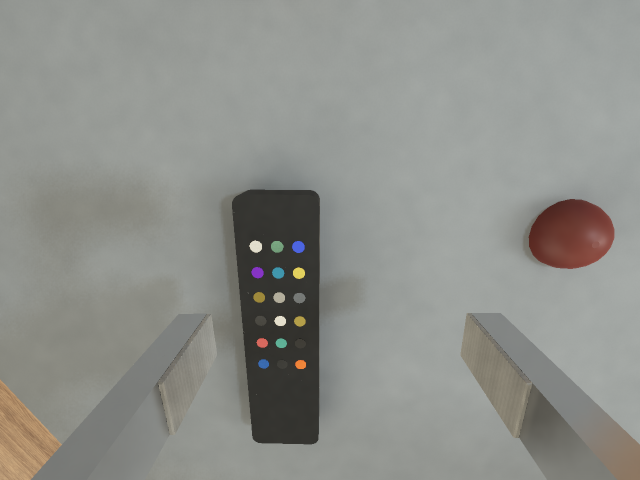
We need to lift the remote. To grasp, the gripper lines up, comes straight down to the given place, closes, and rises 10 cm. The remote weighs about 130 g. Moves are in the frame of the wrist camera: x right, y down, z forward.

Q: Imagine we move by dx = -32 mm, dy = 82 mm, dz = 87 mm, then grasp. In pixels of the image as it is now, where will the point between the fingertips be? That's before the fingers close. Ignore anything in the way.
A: [285, 409]

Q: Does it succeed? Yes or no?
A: Yes

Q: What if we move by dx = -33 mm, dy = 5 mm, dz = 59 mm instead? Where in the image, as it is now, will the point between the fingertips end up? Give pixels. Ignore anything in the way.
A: [278, 311]

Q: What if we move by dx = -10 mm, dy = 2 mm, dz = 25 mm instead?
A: [315, 322]

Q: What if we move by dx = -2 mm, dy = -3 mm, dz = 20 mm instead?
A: [330, 314]

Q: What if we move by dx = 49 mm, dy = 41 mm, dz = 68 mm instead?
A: [405, 363]

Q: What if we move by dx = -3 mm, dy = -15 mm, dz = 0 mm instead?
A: [329, 297]

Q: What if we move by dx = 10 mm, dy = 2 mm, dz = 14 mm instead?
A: [356, 329]

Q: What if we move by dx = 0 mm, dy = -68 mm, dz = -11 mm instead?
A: [339, 163]
